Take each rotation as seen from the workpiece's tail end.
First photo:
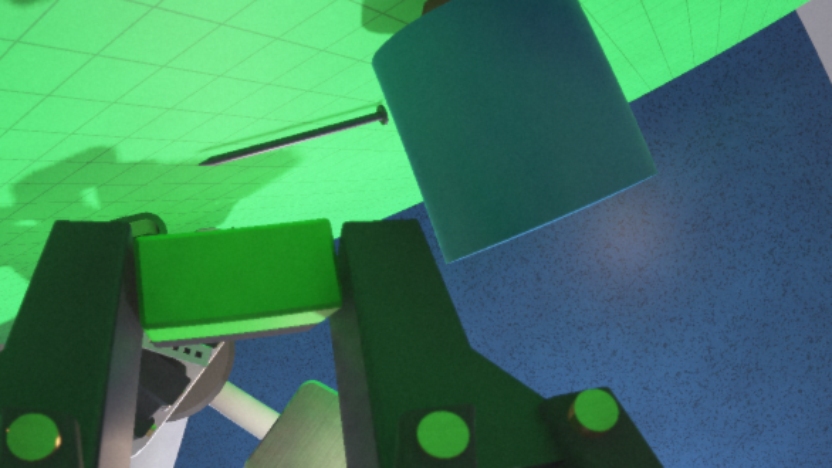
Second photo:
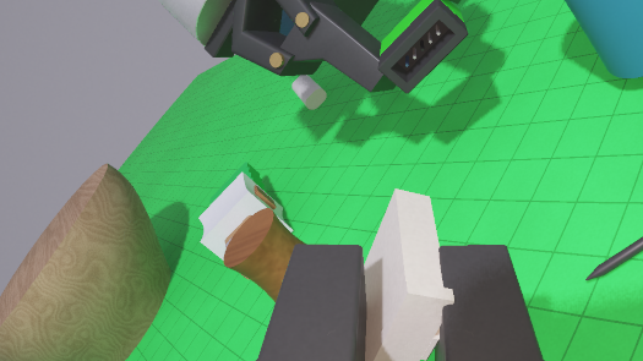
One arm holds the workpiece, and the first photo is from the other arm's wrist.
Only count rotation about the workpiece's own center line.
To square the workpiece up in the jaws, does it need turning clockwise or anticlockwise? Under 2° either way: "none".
Anticlockwise
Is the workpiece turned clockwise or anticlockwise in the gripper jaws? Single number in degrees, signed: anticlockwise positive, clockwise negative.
-19
